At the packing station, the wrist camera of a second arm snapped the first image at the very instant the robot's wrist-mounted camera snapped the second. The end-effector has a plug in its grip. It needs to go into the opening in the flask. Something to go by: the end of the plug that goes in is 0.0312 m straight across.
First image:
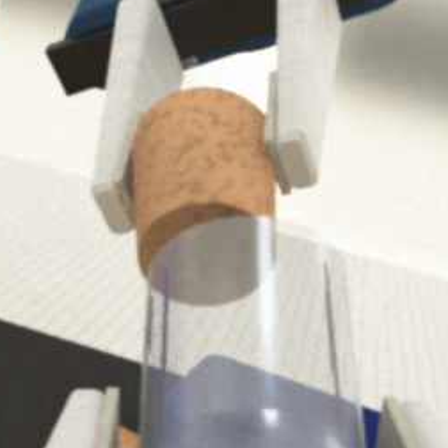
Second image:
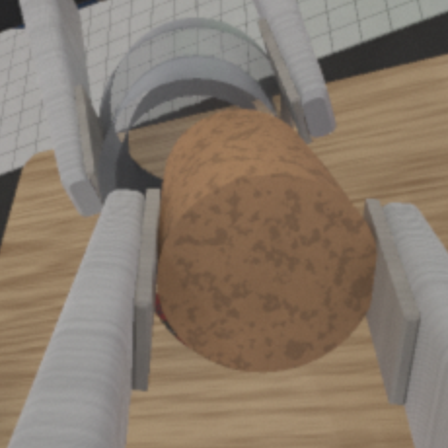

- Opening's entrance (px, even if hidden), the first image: [245, 282]
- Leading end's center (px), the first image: [206, 257]
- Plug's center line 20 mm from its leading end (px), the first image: [204, 197]
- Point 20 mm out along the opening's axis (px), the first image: [243, 206]
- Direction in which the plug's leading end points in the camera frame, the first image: [-0.03, 0.73, -0.68]
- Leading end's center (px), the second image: [238, 180]
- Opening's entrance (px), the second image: [196, 176]
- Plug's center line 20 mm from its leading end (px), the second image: [252, 225]
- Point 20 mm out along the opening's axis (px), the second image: [197, 202]
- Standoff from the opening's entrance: 7.3 mm
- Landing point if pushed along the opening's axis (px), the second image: [236, 171]
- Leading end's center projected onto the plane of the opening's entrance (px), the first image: [206, 286]

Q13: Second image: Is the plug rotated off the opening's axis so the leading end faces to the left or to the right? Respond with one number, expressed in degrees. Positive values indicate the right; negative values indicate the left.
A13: -4.1

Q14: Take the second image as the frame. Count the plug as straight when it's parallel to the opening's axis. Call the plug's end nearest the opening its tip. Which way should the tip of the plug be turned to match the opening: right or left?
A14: Right

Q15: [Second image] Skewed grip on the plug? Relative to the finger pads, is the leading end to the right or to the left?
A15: Left

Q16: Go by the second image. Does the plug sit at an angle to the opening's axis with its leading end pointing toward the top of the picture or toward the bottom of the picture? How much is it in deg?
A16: Up, 8.8°

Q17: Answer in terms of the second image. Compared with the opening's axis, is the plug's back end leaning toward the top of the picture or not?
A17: No

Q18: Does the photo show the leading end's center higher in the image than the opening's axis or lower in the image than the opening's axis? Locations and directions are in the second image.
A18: Higher

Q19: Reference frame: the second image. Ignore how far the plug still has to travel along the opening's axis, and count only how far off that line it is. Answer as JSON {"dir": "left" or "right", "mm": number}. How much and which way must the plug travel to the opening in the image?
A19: {"dir": "left", "mm": 7.8}

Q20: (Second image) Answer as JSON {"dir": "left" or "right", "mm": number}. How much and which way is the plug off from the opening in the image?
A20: {"dir": "right", "mm": 7.8}

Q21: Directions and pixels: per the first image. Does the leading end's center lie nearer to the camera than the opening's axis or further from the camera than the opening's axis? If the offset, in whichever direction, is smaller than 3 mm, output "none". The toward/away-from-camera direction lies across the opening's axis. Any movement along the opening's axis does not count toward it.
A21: none

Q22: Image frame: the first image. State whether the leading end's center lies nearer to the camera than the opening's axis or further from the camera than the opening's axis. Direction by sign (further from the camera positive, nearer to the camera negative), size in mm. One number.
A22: 1.2
